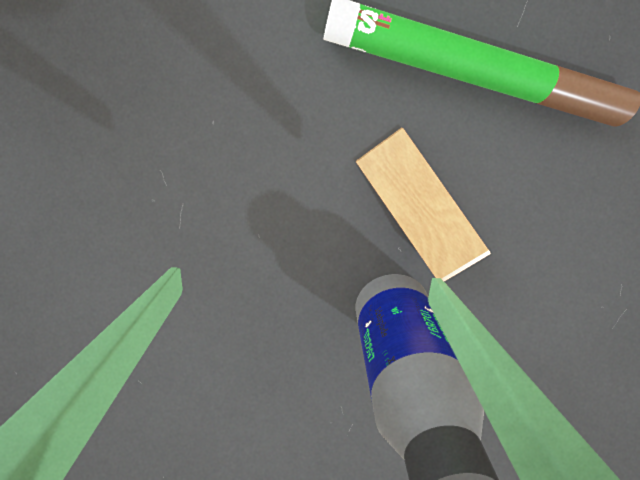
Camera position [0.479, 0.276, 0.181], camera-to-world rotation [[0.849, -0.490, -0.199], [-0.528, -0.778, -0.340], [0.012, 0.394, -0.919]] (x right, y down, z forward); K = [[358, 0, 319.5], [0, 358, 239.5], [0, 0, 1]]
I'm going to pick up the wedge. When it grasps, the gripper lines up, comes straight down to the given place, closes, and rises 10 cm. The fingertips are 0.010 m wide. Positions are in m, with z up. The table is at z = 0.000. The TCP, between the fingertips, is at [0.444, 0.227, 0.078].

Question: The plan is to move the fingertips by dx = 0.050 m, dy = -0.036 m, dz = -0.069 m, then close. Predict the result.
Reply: It's held firmly, and lifts cleanly.

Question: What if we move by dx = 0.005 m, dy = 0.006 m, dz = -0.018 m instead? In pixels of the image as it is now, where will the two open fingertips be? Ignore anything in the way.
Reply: [198, 236] and [421, 245]

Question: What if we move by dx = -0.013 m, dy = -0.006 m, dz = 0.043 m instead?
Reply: [92, 418] and [445, 428]
